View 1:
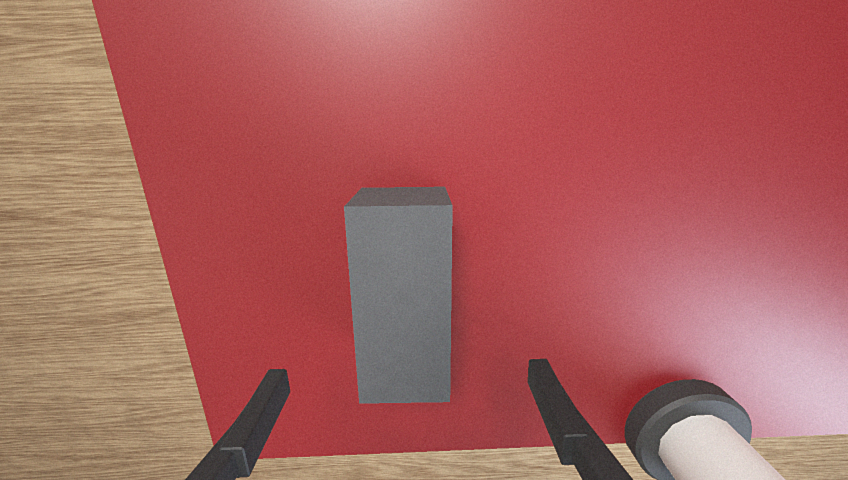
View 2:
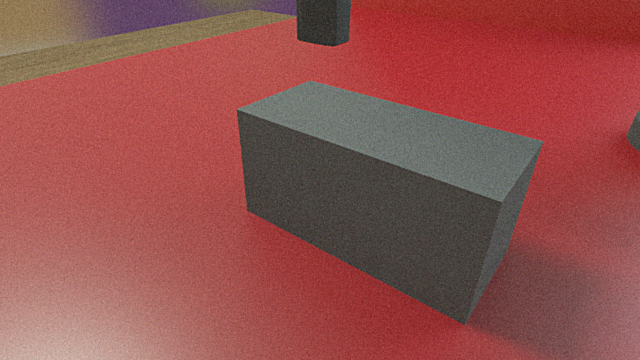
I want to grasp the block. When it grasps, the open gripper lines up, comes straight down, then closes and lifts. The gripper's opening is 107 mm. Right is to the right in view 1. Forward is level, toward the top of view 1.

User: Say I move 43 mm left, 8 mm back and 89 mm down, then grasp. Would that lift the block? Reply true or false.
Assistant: false
